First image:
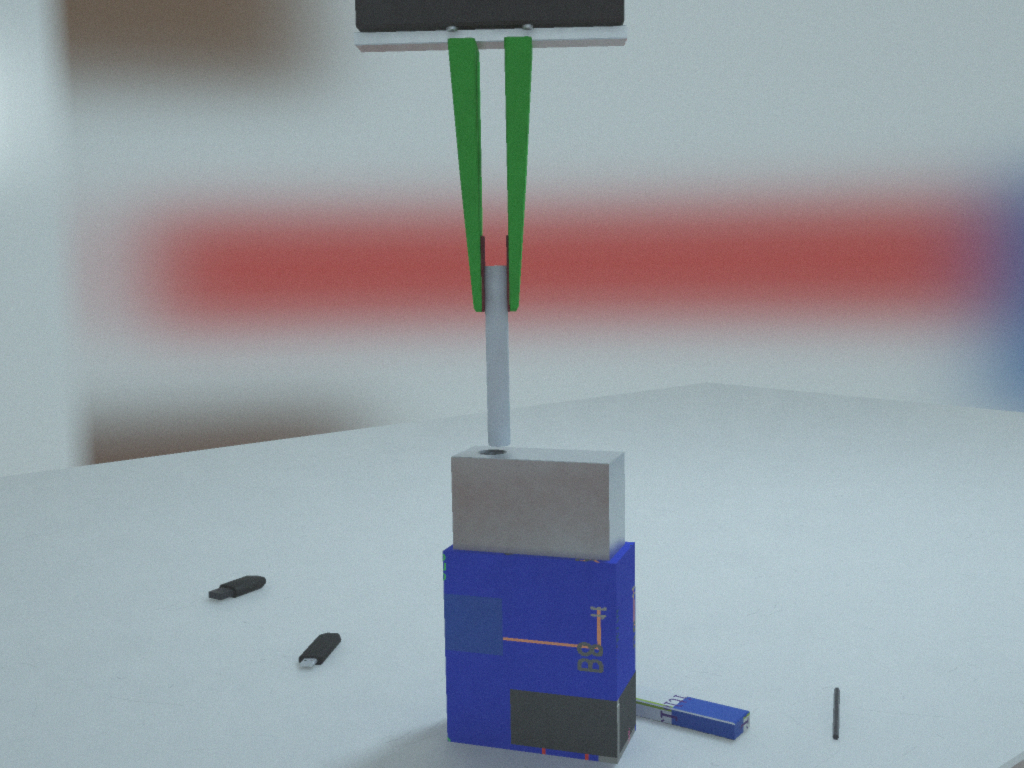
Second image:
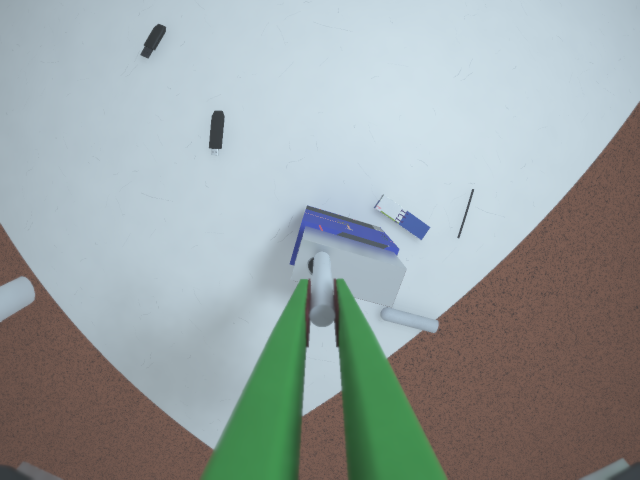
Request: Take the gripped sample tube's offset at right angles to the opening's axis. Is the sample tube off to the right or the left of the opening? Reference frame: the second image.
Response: It's off to the right.
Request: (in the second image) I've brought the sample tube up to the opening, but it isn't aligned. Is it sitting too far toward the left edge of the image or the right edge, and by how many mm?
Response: The right edge, 3.2 mm
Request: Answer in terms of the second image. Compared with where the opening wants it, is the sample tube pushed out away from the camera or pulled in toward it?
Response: Pulled in
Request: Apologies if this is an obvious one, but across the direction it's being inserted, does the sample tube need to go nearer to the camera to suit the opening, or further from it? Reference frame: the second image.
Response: further
